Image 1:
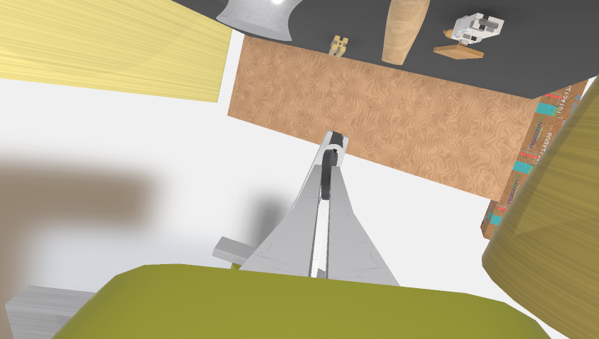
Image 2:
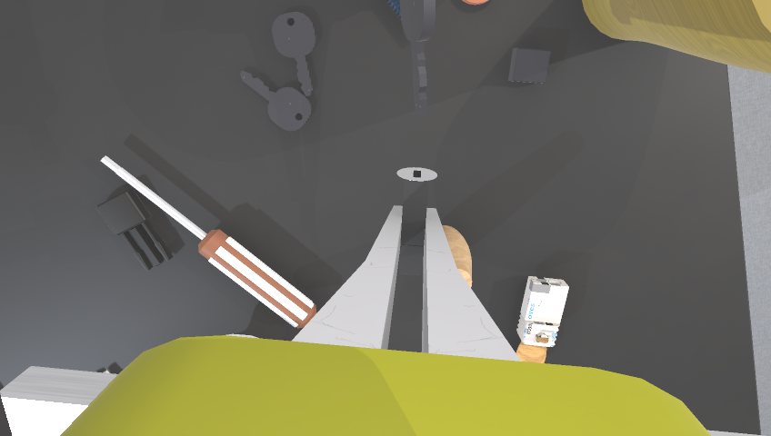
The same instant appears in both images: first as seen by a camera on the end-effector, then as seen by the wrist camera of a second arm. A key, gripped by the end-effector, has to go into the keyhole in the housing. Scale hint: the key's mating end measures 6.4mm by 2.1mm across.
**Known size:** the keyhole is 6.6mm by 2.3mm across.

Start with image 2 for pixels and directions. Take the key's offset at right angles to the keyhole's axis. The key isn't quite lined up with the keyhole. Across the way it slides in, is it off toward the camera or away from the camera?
away
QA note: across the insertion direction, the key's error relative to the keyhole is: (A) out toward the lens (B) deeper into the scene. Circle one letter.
B
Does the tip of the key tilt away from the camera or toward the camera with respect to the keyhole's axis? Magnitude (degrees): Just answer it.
0°
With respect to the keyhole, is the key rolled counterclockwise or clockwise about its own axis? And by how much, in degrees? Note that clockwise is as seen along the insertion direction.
19° counterclockwise
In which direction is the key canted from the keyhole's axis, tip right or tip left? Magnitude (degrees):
7° right
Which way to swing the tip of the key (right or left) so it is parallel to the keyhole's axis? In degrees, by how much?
7° left
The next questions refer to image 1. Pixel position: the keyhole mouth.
(333, 154)
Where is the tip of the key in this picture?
(335, 157)
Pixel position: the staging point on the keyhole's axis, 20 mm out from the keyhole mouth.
(333, 165)
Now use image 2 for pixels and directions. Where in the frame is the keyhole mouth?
(417, 174)
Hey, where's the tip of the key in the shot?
(421, 114)
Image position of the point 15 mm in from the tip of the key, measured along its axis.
(419, 61)
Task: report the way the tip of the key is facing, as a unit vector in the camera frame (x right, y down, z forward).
[0.08, 0.91, 0.40]
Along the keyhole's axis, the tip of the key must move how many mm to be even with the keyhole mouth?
17.2 mm
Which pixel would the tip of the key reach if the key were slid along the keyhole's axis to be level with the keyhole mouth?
(417, 170)
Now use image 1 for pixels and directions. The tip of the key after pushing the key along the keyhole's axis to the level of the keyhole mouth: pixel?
(335, 148)
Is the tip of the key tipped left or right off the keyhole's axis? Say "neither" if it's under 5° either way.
right
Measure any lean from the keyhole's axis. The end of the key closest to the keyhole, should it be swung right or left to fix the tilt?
It should be swung left.
